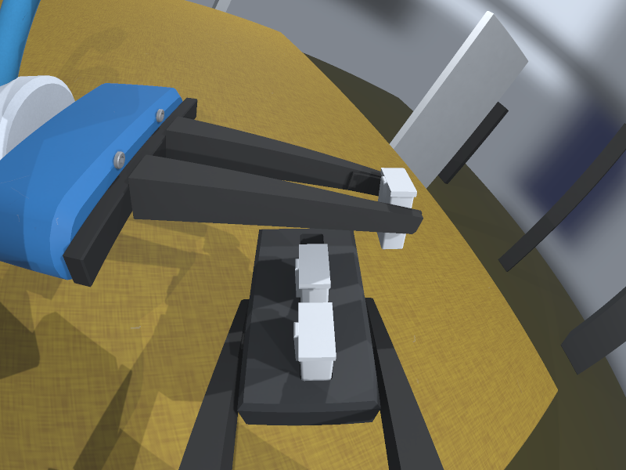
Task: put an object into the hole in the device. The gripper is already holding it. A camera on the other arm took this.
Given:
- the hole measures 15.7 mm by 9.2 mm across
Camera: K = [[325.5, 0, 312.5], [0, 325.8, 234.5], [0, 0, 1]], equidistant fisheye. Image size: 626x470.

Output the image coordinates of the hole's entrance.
[312, 247]

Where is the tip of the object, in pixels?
[388, 236]

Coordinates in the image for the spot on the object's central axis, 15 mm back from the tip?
[394, 205]

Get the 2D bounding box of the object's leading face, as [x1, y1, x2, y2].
[374, 225, 403, 249]

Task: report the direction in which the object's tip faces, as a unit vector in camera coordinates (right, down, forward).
[0.00, 0.77, 0.63]

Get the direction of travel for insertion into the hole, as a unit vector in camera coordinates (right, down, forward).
[0.00, 0.75, 0.67]

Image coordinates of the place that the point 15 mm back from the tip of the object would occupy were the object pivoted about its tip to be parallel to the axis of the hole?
[394, 206]

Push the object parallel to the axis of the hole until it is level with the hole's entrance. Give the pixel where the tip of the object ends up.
[387, 242]

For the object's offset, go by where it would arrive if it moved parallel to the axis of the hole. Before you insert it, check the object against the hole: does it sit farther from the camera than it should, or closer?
Farther

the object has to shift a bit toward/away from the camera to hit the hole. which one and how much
toward, 7.9 mm

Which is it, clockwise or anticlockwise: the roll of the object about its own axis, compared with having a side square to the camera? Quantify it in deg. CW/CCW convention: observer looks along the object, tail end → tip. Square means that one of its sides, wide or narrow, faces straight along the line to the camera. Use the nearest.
18° anticlockwise

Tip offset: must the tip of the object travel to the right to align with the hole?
no

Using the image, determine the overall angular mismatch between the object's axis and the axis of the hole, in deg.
2
